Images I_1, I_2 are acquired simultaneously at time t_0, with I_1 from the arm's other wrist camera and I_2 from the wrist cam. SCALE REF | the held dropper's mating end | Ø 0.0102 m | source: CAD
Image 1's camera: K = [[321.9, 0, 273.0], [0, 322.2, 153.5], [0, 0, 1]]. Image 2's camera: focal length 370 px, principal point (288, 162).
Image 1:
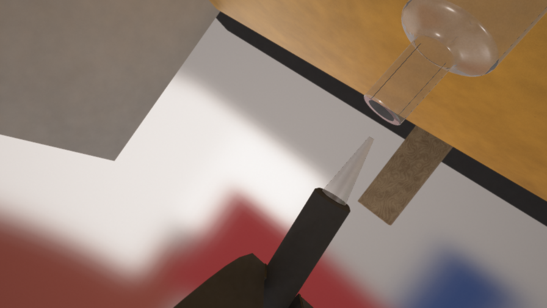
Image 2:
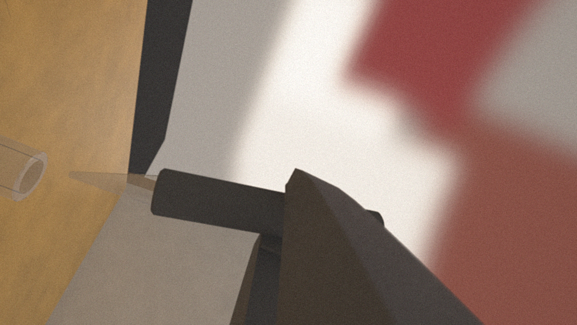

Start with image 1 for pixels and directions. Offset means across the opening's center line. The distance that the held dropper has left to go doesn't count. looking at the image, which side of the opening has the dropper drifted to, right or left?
right
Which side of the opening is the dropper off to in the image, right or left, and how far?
Right, 3.9 mm
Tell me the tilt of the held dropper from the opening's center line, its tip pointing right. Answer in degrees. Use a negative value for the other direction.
-10
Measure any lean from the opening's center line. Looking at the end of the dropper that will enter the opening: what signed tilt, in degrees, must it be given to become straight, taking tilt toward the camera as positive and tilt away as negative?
-7°
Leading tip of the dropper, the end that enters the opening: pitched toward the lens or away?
Toward the lens
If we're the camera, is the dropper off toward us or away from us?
away from us
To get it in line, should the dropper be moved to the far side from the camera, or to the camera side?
To the camera side, 2.9 mm.
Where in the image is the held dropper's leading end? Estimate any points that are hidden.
(371, 137)
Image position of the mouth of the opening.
(381, 110)
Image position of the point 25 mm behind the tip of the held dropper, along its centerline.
(335, 194)
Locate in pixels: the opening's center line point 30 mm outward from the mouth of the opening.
(325, 173)
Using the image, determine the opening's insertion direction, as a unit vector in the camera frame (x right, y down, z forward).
[0.66, -0.75, -0.06]
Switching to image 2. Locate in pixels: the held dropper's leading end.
(69, 174)
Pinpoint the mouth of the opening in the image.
(31, 176)
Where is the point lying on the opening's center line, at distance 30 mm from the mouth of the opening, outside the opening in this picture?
(127, 214)
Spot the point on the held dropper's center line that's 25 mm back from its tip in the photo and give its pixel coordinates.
(152, 190)
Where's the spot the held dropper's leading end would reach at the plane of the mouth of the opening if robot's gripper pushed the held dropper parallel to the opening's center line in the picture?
(39, 162)
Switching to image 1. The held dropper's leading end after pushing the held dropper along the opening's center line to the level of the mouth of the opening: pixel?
(388, 119)
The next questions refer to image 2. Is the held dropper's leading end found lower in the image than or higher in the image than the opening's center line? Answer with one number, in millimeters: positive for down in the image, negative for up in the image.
-4.9
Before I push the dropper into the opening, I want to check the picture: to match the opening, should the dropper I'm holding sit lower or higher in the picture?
lower
